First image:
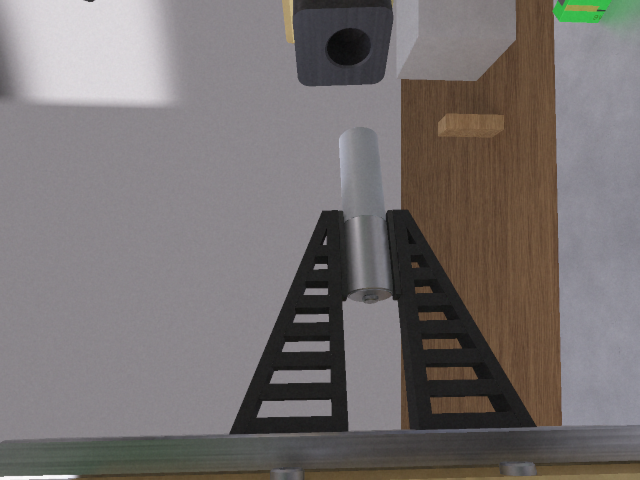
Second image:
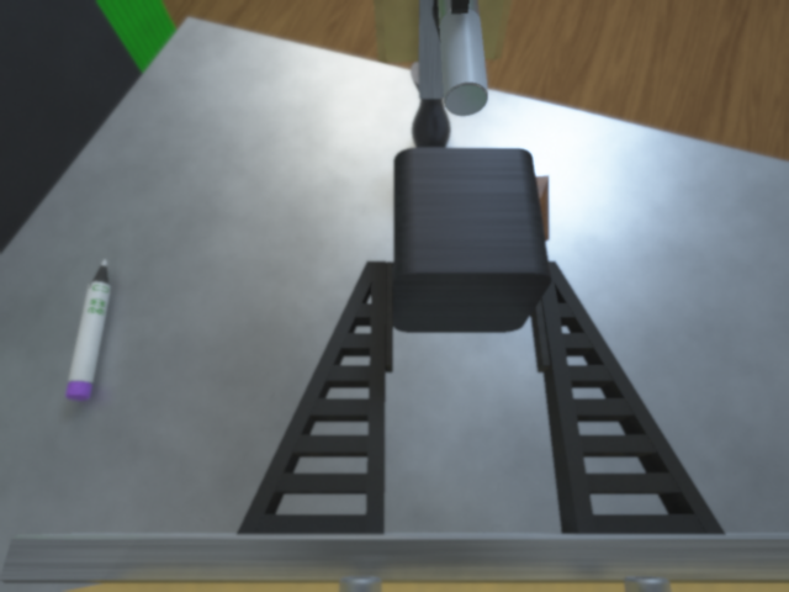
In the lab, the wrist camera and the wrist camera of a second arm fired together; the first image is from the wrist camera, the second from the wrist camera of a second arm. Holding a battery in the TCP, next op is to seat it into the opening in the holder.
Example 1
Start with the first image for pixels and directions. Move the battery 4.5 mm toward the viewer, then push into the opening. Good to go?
Yes. It's already straight, so go ahead.
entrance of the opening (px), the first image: (349, 49)
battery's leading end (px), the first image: (358, 138)
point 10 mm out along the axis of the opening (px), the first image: (350, 74)
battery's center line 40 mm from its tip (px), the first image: (368, 279)
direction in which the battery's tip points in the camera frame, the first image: [-0.02, -0.91, 0.42]
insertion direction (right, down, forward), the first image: [-0.02, -0.91, 0.42]
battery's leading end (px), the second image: (466, 101)
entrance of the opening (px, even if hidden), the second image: (454, 198)
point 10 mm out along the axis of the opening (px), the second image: (451, 161)
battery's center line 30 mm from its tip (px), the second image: (459, 16)
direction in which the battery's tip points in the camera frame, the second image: [0.00, 0.91, -0.42]
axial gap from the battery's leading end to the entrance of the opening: 28.9 mm
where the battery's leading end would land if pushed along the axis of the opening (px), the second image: (474, 202)
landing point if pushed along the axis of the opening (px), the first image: (352, 61)

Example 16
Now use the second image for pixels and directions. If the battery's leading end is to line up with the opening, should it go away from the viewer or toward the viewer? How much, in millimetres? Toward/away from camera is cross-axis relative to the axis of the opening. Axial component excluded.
toward, 1.9 mm

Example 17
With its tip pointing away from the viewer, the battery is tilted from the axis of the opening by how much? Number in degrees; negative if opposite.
0
